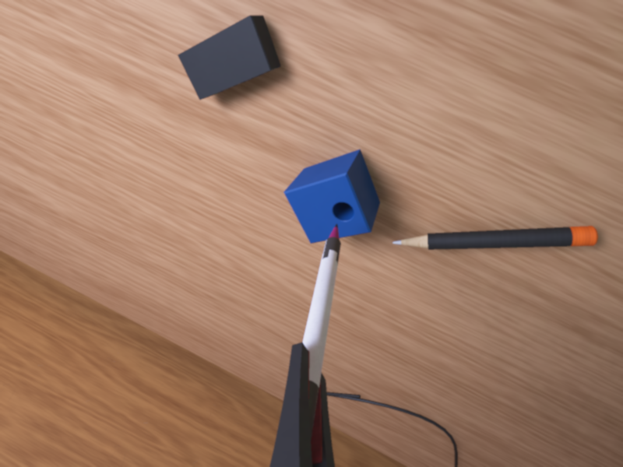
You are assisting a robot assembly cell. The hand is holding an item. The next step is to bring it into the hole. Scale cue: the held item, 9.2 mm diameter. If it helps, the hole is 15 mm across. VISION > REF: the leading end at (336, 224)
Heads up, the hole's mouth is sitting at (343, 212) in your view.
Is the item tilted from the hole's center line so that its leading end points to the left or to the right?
left
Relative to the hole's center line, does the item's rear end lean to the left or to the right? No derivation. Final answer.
right
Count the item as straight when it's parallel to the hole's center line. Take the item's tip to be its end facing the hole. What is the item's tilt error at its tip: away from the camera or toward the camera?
The tip is off by 4° away from the camera.
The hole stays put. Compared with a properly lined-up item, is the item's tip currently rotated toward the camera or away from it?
The tip is rotated 4° away from the camera.
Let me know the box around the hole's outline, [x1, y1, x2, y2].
[332, 202, 353, 221]
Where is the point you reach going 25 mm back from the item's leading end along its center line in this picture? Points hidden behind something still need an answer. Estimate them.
(332, 247)
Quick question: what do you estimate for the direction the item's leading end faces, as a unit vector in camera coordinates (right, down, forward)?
[0.17, -0.57, 0.81]
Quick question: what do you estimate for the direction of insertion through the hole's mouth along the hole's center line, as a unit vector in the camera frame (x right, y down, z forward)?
[0.33, -0.57, 0.76]
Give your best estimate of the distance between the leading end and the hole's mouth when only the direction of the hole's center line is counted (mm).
17.4
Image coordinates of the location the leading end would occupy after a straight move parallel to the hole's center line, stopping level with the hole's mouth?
(343, 210)
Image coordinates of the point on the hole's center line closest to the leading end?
(336, 225)
